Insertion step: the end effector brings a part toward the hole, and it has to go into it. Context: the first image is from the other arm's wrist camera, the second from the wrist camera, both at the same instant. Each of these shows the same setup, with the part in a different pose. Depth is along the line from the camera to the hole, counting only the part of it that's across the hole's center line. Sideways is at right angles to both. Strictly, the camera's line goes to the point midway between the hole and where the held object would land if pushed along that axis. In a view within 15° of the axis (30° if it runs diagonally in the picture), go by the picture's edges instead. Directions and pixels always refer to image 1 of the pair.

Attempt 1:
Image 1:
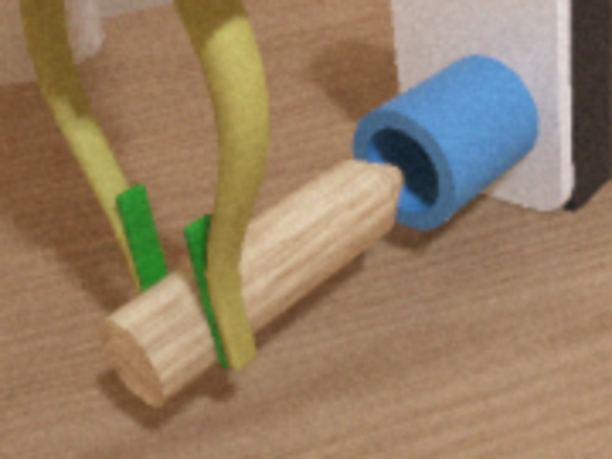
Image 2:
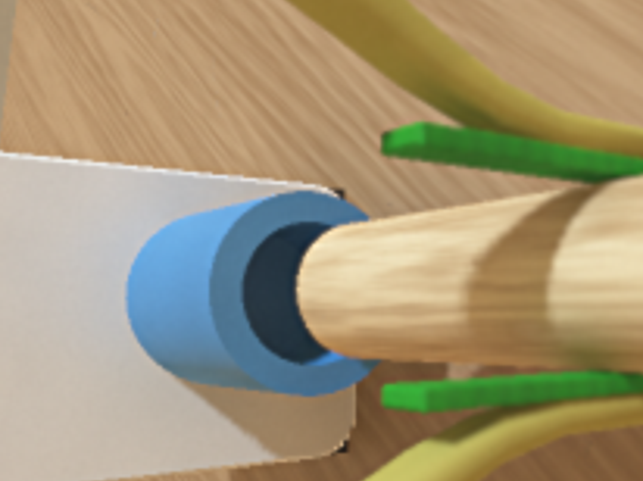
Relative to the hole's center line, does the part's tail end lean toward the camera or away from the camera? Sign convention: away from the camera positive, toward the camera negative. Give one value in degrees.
0

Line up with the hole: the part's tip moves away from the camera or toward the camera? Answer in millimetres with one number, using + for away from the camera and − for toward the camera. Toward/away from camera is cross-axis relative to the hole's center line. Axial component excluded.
0.0
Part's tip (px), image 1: (394, 176)

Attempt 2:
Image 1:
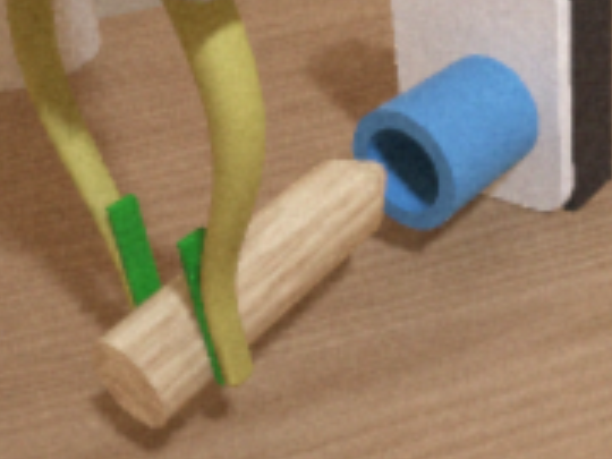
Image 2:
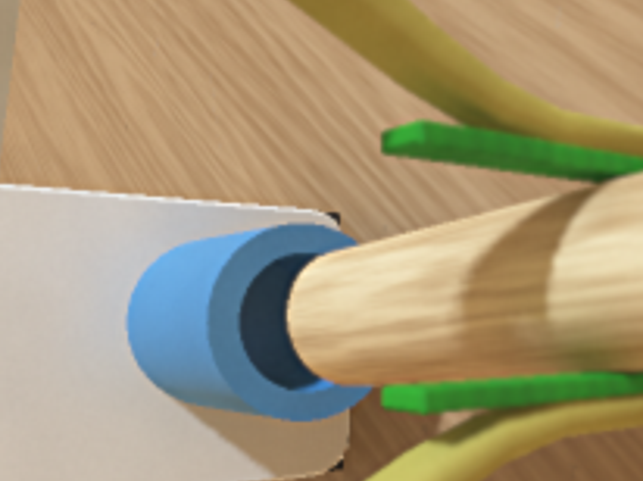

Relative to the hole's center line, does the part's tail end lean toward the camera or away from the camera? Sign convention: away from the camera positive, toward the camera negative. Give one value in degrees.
-2

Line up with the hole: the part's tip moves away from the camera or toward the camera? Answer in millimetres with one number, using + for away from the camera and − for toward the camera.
2.3
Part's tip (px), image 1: (377, 172)

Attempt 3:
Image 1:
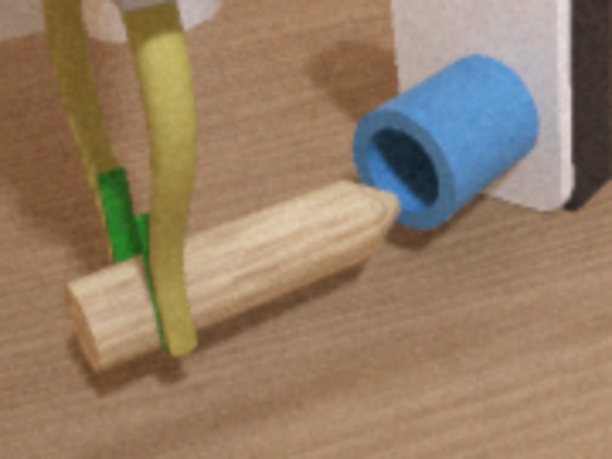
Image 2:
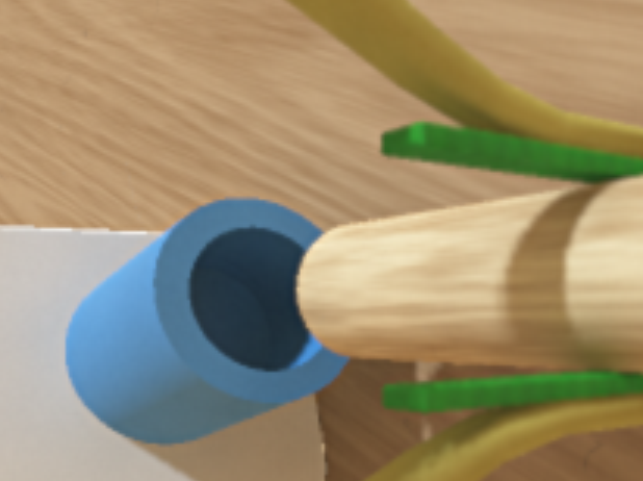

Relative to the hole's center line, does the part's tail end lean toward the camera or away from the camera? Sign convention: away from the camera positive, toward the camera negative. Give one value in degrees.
9

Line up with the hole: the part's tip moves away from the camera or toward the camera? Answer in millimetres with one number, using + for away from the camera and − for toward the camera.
-5.7
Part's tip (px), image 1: (393, 203)

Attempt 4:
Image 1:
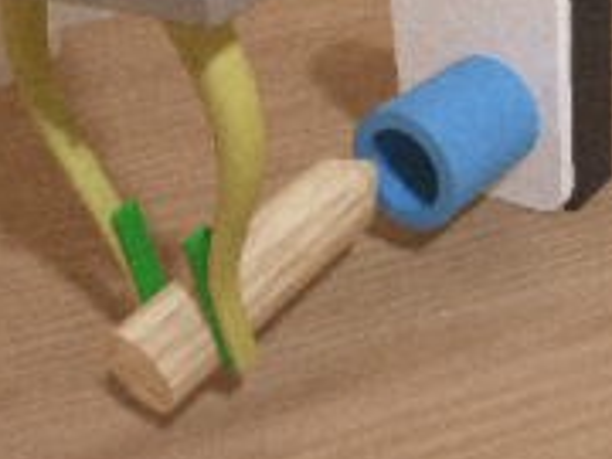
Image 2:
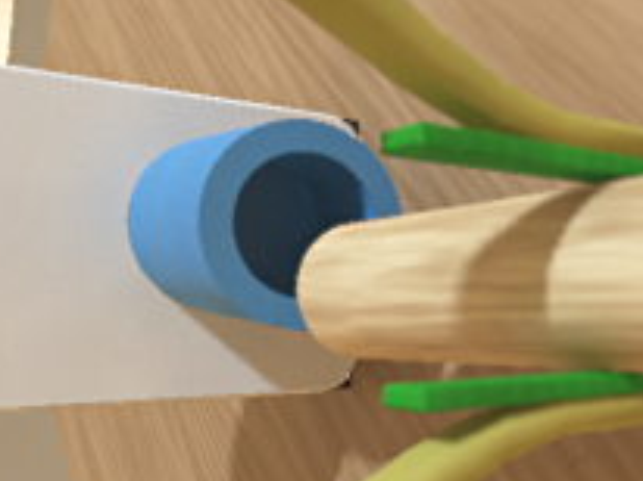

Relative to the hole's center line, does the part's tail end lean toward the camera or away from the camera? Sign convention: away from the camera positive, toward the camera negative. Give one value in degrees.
-2

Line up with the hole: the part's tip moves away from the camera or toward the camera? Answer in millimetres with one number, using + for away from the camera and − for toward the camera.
-10.7
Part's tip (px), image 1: (369, 170)

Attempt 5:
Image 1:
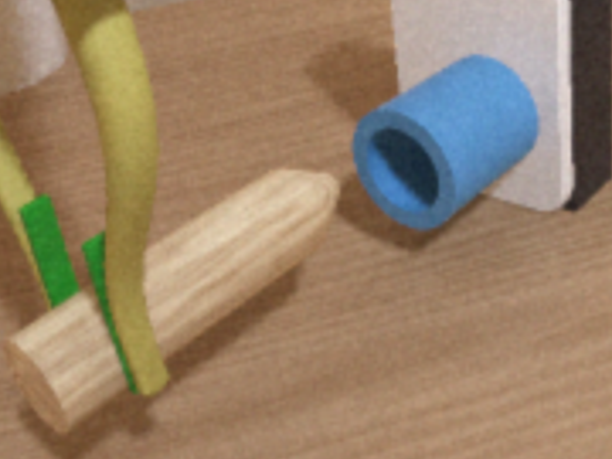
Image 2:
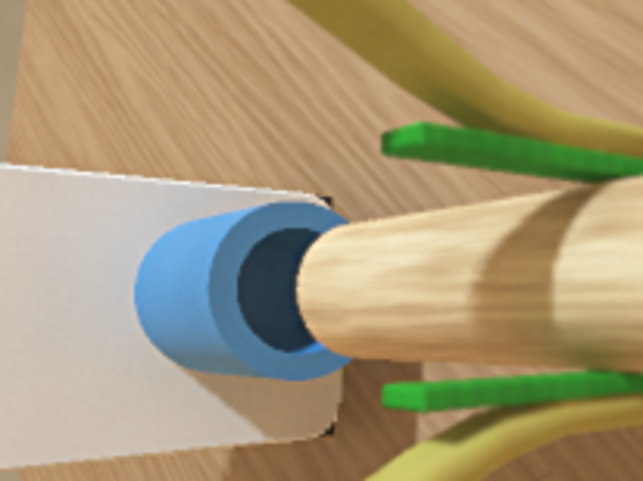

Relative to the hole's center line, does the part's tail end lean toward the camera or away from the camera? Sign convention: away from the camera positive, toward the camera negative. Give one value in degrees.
0

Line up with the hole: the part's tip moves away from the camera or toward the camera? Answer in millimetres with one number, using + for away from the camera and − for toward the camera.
4.2
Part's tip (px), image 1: (330, 185)

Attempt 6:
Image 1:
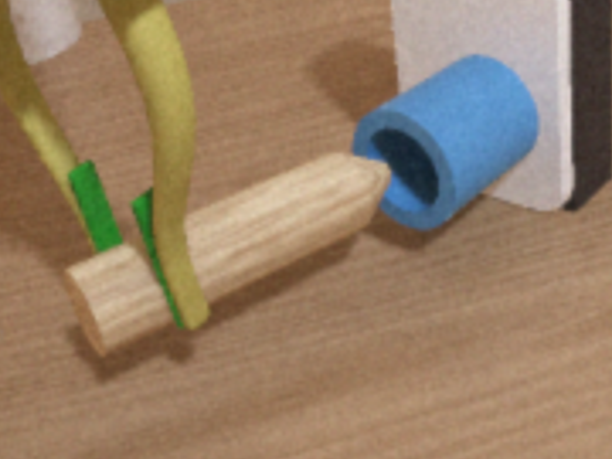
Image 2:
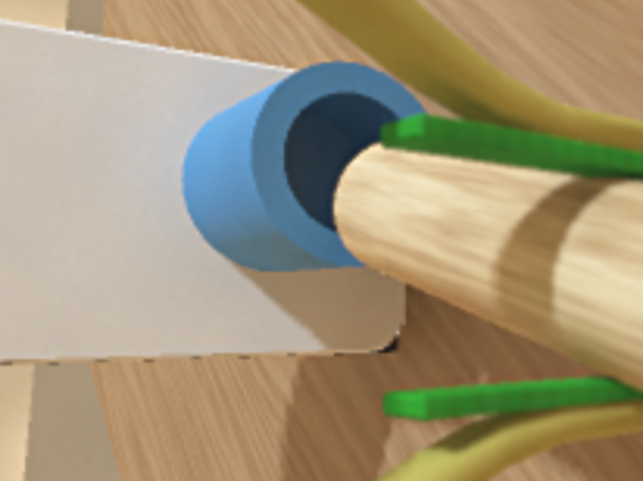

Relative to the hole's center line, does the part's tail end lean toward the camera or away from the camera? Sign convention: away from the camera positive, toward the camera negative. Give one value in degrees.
9

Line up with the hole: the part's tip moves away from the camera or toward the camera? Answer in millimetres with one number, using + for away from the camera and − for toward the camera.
-5.7
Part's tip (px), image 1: (384, 172)
